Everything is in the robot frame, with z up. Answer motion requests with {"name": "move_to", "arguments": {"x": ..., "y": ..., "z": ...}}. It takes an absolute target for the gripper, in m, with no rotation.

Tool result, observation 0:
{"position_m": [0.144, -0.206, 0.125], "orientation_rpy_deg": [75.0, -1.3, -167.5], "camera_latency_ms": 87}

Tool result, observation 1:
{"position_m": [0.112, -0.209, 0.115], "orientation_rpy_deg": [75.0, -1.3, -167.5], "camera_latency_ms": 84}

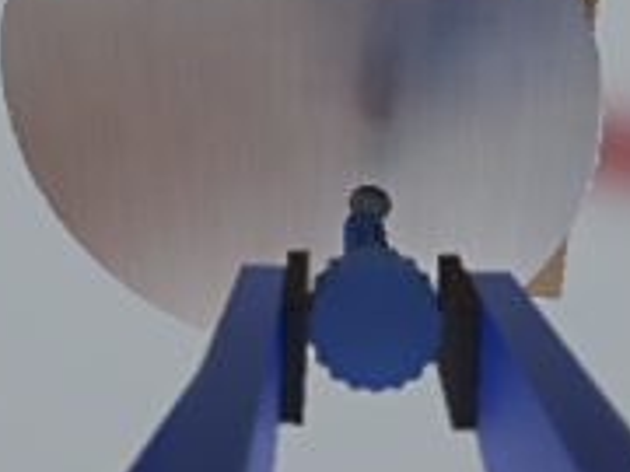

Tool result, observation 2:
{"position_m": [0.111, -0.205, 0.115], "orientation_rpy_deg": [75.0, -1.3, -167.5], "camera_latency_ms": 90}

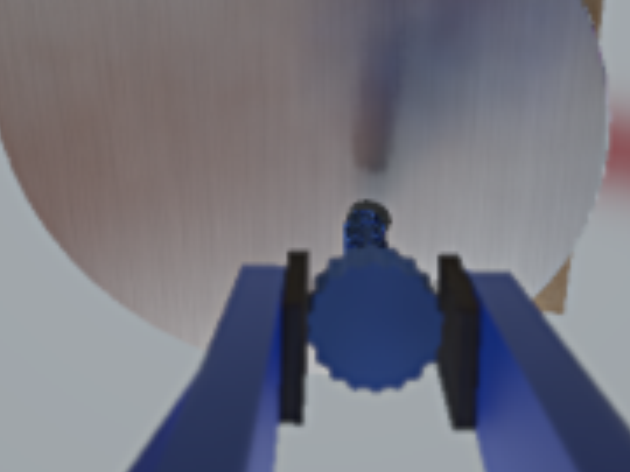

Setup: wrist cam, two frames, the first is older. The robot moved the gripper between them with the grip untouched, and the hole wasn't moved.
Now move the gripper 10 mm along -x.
{"name": "move_to", "arguments": {"x": 0.101, "y": -0.205, "z": 0.115}}

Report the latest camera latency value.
90 ms

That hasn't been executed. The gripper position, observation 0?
[0.144, -0.206, 0.125]
